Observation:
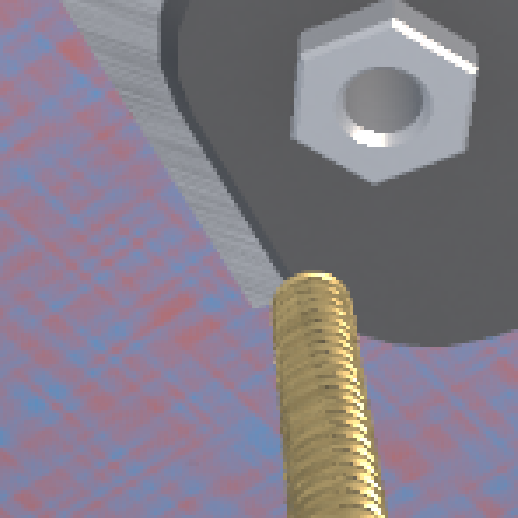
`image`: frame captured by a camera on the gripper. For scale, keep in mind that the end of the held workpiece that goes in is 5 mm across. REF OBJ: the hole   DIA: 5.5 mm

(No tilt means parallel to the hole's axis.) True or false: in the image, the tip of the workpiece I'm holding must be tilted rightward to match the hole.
True
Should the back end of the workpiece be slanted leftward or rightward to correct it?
It should be slanted leftward.
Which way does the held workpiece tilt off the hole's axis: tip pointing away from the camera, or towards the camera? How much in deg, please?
away, 13°
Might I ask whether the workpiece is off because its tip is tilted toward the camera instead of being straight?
No
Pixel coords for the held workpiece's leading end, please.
(311, 306)
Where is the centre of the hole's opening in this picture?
(383, 106)
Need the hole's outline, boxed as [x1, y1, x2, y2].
[343, 73, 423, 139]
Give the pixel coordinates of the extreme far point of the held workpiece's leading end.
(311, 343)
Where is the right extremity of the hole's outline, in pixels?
(423, 107)
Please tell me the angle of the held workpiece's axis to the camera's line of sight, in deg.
30°
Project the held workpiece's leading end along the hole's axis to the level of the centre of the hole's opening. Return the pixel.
(318, 111)
